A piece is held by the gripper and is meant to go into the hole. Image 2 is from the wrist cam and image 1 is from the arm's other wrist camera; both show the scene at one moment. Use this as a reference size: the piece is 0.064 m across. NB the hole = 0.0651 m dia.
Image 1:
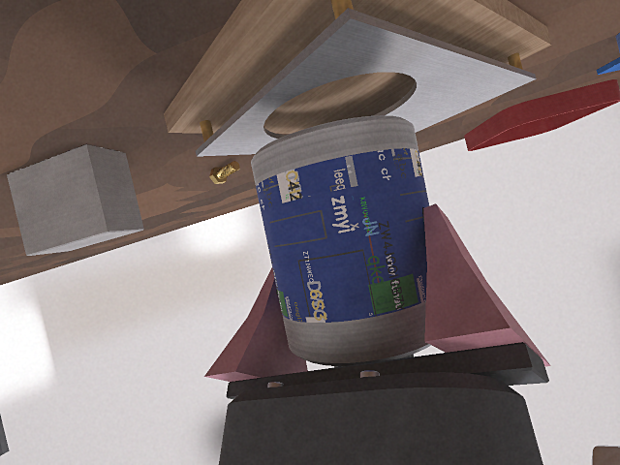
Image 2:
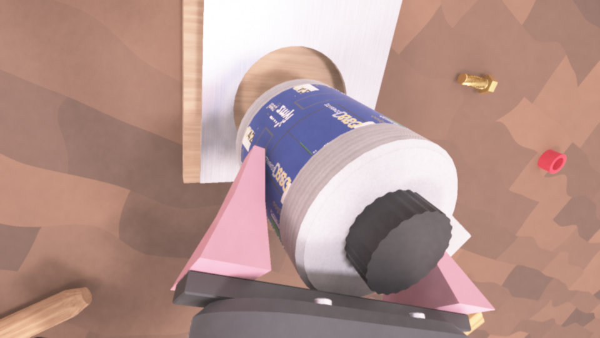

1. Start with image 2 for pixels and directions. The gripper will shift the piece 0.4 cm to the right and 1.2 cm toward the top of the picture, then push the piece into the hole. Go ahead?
Not yet. Swing the piece's rear end 2° to the left, pivoting on its leading end. Then make that move, and push it straight in.
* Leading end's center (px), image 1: (329,143)
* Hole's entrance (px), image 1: (338,112)
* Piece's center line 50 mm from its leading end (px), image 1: (354,267)
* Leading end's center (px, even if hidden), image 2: (295,140)
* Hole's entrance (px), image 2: (293,109)
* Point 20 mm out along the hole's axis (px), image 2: (307,121)
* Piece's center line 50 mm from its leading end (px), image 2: (345,189)
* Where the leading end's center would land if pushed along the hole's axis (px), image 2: (286,130)
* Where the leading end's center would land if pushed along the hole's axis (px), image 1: (321,108)
